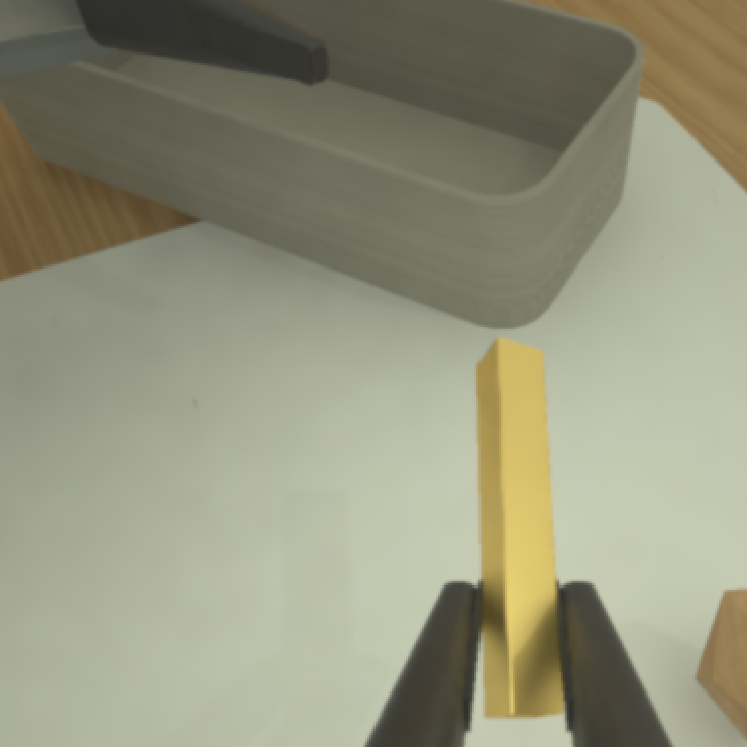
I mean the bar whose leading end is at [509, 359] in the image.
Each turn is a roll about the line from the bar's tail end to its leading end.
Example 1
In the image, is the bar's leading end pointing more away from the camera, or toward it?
away
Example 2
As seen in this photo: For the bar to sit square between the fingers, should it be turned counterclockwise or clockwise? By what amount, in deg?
counterclockwise, 28 deg
